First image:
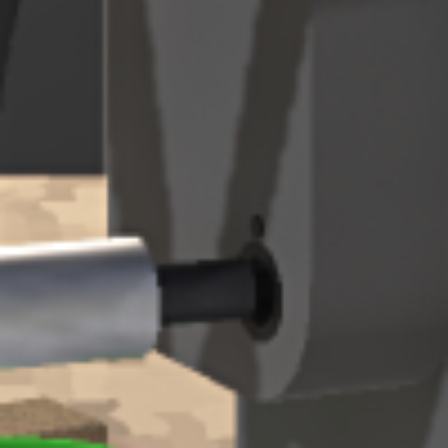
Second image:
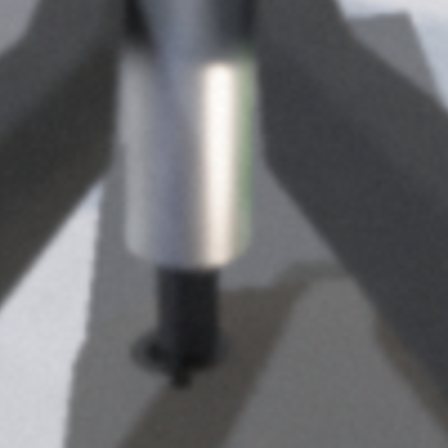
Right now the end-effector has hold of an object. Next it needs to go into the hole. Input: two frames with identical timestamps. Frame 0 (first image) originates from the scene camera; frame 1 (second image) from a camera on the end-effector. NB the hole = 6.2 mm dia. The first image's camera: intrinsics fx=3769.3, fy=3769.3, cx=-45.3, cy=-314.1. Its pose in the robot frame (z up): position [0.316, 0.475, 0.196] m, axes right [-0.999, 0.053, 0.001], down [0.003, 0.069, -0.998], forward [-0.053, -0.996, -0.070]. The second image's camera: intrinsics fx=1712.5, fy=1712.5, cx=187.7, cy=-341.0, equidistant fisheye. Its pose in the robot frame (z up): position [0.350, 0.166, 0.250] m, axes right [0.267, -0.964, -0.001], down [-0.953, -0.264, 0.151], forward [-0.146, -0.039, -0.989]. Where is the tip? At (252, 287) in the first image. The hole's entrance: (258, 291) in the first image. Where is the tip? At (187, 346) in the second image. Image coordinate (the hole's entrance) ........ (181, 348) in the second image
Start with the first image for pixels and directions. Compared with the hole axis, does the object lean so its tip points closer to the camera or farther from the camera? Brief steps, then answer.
Tip at (252, 287)
20 mm back along its center line: (42, 304)
If it were straight, that would be at (49, 308)
The difference has a component of 7.9 px farther from the camera
At about 4.66 px/mm, that's 7.9 / 4.66 = 1.7 mm
Its back end leans asin(1.7 / 20) = 5° that way, so its tip points closer to the camera
Answer: closer
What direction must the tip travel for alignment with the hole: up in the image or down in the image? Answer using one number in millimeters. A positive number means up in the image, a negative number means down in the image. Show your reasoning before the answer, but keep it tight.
Tip at (252, 287), hole at (258, 291)
Gap along the axis ≈ 0.3 mm
Pushed straight in, it lands at (255, 287)
Its miss has a component of 4.6 px up in the image
Scale that way ≈ 11.33 px/mm
Offset = 4.6 / 11.33 = 0.4 mm
Answer: -0.4
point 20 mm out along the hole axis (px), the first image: (55, 312)
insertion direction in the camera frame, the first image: [0.92, -0.03, 0.40]
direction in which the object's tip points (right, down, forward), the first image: [0.95, -0.03, 0.32]
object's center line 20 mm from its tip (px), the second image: (187, 144)
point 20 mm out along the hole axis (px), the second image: (160, 147)
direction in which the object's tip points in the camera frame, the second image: [0.00, 0.99, 0.15]
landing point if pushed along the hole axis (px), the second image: (187, 349)
